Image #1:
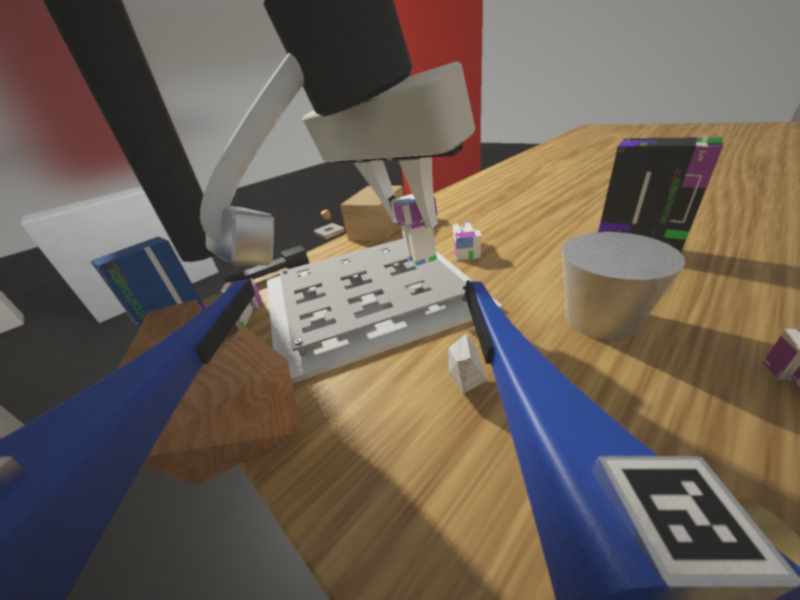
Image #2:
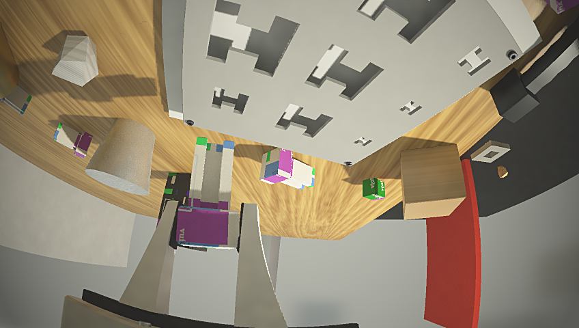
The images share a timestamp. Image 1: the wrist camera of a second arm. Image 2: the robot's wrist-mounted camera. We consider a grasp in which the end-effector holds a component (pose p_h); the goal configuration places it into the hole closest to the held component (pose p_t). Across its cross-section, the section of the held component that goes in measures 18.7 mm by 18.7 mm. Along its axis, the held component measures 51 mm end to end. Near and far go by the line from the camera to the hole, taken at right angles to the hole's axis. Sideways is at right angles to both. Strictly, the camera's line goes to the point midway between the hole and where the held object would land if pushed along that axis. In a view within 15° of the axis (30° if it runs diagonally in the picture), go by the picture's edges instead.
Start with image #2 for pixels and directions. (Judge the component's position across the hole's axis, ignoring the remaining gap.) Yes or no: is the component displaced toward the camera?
No
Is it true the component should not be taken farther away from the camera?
Yes
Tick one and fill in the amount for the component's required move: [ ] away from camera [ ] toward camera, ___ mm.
Toward camera, 5.6 mm
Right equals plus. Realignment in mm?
1.3 mm
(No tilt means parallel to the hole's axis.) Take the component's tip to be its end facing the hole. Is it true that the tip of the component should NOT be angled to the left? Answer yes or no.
yes
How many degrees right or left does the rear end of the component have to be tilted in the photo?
6° left.
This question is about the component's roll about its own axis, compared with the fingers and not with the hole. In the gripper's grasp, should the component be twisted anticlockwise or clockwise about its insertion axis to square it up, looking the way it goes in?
Anticlockwise
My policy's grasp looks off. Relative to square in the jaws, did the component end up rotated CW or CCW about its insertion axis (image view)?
CW
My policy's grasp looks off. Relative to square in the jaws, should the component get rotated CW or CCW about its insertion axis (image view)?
CCW
